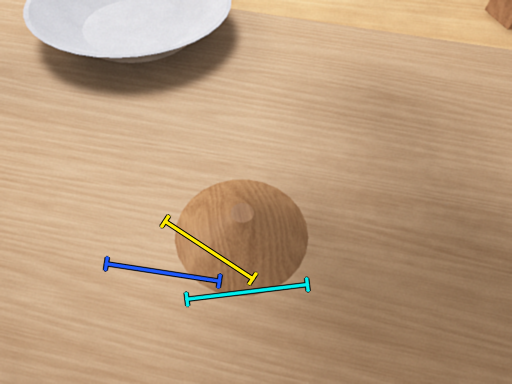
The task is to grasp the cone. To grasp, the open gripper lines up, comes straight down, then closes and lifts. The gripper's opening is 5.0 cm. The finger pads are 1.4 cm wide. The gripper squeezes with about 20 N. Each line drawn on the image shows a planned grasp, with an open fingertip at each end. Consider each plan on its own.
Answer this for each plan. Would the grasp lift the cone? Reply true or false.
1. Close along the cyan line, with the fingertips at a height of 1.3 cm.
false
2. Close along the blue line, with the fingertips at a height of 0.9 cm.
false
